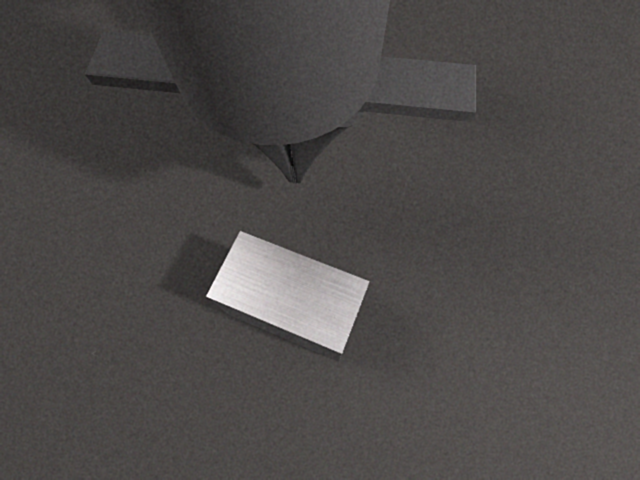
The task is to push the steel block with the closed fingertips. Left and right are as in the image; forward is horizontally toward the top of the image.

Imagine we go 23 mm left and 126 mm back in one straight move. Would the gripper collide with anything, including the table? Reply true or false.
true
